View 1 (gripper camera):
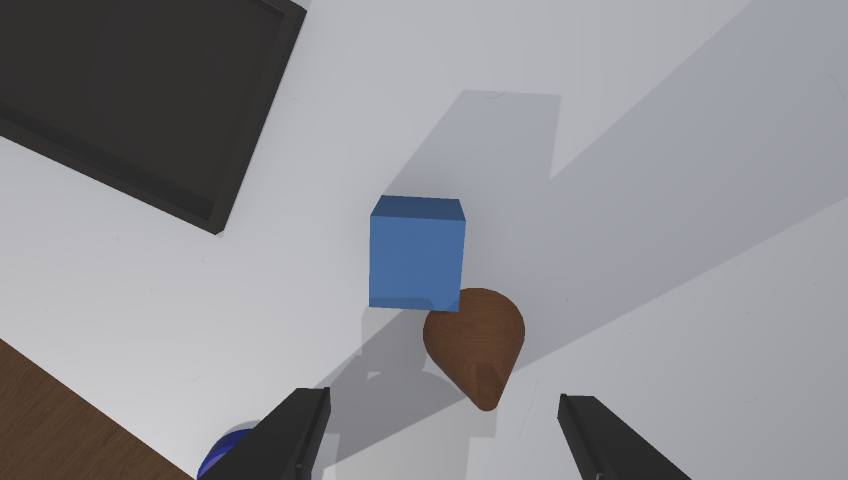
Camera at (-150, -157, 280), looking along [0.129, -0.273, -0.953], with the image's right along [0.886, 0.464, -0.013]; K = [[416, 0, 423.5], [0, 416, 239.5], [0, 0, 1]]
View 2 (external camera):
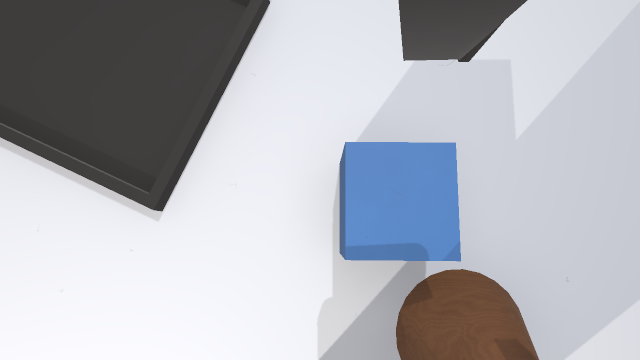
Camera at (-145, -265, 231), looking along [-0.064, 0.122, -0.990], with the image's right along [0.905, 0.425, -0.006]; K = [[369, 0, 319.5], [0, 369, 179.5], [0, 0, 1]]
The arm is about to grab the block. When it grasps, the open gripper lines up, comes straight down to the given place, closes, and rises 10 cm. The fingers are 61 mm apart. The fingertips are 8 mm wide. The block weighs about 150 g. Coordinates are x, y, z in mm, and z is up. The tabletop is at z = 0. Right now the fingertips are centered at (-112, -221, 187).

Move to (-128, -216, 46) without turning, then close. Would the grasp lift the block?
Yes.
